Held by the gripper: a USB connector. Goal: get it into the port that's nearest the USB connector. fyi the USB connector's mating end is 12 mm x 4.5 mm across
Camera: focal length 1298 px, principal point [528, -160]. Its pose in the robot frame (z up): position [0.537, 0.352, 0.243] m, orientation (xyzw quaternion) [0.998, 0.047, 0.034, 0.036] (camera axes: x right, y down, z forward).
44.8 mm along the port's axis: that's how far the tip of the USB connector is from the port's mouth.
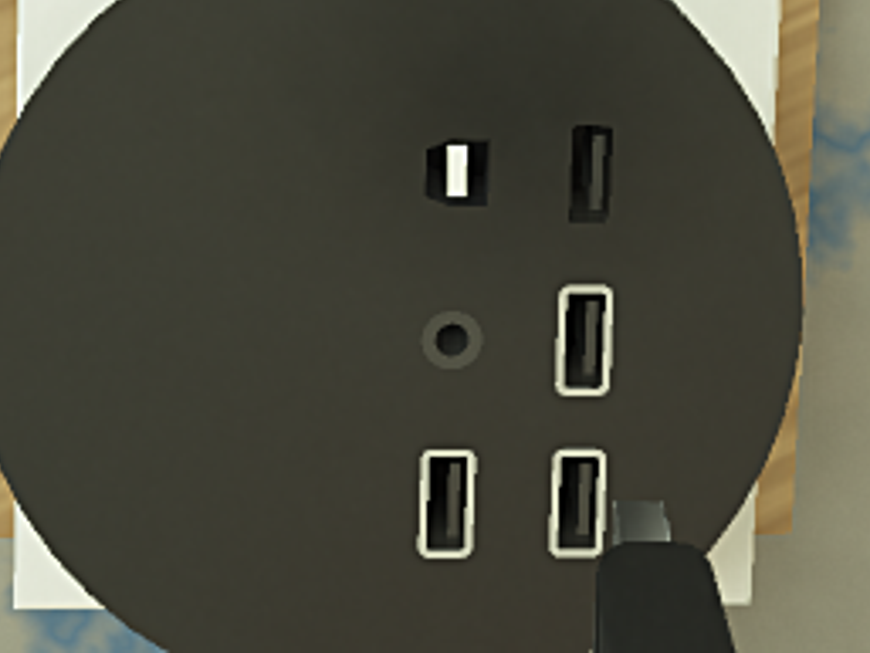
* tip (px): [636, 564]
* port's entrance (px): [584, 340]
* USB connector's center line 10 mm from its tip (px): [648, 633]
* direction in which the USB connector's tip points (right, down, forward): [-0.02, -0.03, 1.00]
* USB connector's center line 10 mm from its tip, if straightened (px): [653, 638]
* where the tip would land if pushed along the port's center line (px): [584, 340]
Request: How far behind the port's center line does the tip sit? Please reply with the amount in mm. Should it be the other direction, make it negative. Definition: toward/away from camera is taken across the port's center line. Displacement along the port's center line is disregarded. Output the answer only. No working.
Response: 0
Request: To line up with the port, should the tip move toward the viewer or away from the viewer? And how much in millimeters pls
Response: 0 mm
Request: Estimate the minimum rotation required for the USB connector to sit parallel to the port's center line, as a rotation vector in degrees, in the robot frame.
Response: [3, 3, 0]
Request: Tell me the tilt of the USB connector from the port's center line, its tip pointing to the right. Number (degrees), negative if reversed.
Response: 2
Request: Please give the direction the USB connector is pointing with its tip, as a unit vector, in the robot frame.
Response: [0.05, -0.05, -1.00]
